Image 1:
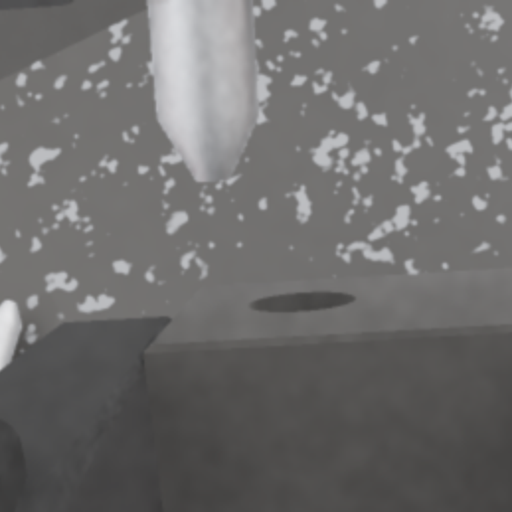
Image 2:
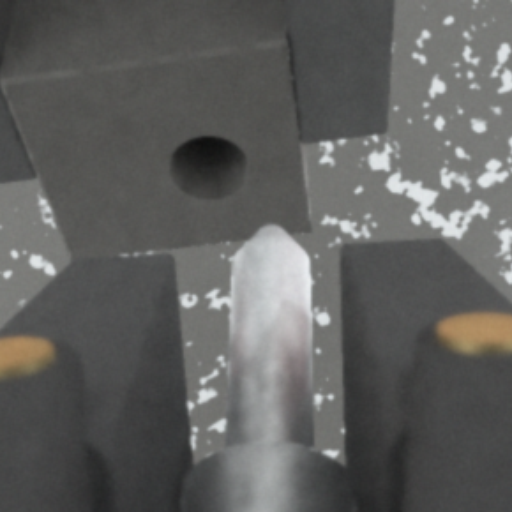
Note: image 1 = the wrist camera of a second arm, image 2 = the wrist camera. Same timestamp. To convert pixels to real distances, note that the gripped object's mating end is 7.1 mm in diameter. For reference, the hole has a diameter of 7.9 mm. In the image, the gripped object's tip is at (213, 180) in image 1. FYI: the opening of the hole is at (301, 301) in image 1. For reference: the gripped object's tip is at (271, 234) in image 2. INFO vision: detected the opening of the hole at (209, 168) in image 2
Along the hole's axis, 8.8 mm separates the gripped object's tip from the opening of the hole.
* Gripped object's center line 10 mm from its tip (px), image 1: (202, 30)
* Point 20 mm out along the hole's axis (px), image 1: (278, 4)
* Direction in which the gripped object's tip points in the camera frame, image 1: [0.03, 0.94, 0.33]
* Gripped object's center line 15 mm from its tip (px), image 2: (270, 356)
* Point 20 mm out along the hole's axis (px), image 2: (206, 318)
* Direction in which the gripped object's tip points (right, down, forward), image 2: [0.02, -0.80, 0.60]
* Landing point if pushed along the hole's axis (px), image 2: (269, 173)
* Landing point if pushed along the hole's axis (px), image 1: (225, 302)

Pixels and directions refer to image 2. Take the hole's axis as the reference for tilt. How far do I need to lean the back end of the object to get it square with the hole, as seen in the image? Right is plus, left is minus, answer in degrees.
2°

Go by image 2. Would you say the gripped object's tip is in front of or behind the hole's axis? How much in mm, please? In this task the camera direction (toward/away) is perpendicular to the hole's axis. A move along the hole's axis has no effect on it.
0.6 mm behind
